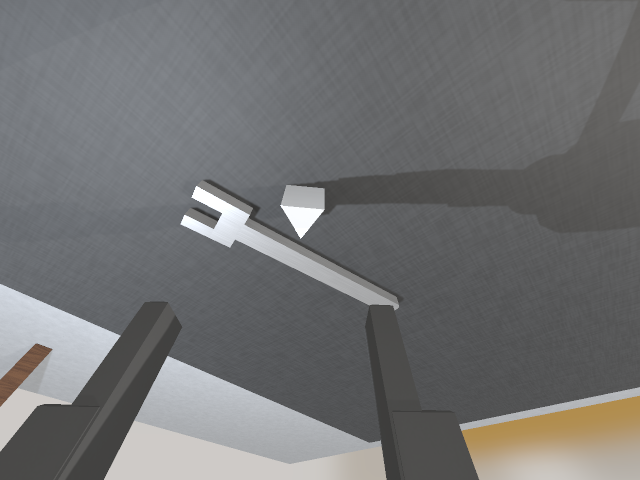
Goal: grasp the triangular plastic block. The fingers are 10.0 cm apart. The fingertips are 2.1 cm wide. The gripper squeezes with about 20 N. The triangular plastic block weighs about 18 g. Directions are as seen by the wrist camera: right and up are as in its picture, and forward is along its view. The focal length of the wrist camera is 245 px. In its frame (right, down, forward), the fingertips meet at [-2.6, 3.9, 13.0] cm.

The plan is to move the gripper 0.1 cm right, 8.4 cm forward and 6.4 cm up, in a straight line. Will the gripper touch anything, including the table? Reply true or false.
false

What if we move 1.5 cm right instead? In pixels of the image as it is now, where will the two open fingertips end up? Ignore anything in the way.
[206, 312] and [395, 314]

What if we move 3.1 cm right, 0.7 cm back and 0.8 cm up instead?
[231, 300] and [430, 303]

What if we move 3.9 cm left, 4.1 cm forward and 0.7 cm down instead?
[155, 304] and [299, 306]

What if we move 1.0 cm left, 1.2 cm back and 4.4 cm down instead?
[142, 410] and [350, 413]

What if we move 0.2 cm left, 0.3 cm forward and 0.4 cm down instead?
[176, 318] and [360, 321]

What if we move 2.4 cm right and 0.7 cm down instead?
[222, 324] and [411, 327]

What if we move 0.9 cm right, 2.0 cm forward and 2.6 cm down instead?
[211, 344] and [374, 347]

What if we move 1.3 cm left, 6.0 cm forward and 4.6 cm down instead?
[205, 349] and [334, 351]
